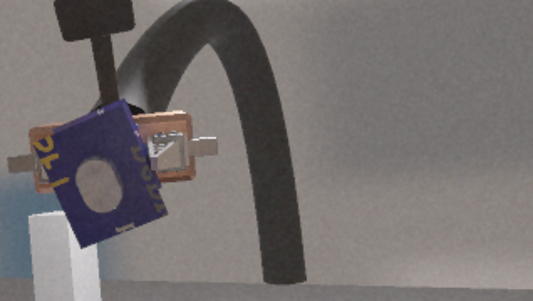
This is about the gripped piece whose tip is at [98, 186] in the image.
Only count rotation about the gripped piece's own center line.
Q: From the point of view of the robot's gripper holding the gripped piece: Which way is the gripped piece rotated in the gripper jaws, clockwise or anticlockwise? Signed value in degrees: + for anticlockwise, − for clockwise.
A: -18
